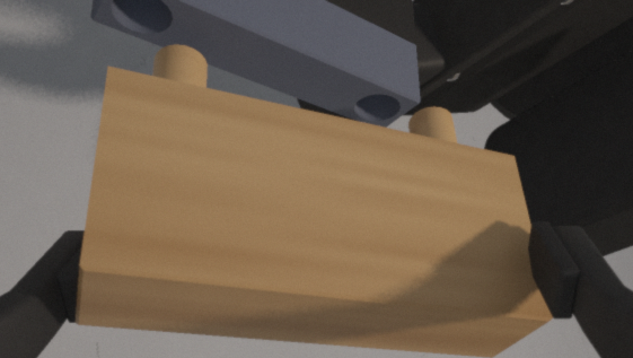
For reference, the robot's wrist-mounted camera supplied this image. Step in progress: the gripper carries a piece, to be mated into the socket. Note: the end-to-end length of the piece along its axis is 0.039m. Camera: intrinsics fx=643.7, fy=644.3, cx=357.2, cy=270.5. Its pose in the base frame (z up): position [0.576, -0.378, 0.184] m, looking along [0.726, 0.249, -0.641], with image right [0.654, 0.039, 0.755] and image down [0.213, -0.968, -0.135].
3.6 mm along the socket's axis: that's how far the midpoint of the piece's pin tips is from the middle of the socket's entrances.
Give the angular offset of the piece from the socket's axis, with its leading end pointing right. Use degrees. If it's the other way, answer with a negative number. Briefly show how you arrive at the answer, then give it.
Leading end at (314, 92)
30 mm back along its center line: (325, 262)
If it were straight, that would be at (317, 275)
The difference has a component of 6.8 px right
At about 7.35 px/mm, that's 6.8 / 7.35 = 0.9 mm
Its rear end leans asin(0.9 / 30) = 2° that way, so its leading end points left
Answer: -2
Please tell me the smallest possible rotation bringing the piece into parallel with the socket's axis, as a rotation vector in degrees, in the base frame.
[7, 0, 5]
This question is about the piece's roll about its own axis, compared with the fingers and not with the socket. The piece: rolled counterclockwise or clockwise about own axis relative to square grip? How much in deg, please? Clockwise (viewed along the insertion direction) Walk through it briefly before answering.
Across its leading end, its midline runs from (155, 55) to (448, 123)
Square in the fingers, that would run from (160, 102) to (467, 83)
So it's rolled about 23° clockwise
Answer: 23° clockwise
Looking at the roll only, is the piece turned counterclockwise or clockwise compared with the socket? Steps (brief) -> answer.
Across its leading end, its midline runs from (155, 55) to (448, 123)
Matched to the socket, that would run from (165, 27) to (429, 143)
So it's rolled about 13° counterclockwise
Answer: counterclockwise
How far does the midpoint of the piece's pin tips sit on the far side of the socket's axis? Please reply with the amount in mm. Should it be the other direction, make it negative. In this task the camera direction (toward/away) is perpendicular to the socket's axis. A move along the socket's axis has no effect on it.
1.4
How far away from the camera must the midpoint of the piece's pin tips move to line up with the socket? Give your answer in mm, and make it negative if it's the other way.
-1.4
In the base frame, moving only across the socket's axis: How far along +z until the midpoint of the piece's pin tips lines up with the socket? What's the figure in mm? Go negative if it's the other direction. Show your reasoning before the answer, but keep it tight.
Move right ≈ -6.4 mm, along [0.72, 0.06, 0.69]
Move farther from the camera ≈ -1.4 mm, along [0.69, -0.10, -0.72]
z: -6.4 × 0.69 + -1.4 × -0.72 = -3.4 mm
Answer: -3.4
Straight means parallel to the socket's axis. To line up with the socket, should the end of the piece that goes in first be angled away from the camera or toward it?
toward
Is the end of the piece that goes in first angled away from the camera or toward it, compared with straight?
away
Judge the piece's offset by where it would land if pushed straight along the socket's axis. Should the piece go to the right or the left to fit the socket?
It should go to the left.
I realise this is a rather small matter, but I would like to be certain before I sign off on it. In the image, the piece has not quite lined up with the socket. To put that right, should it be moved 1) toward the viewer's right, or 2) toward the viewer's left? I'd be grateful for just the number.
2
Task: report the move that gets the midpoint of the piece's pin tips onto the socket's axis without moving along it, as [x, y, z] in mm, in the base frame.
[-5.6, -0.3, -3.4]
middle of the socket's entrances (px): (273, 66)
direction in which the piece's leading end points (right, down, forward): [-0.08, -0.88, 0.47]
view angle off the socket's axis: 53°
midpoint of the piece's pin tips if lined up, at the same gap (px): (273, 86)
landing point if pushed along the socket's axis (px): (314, 73)
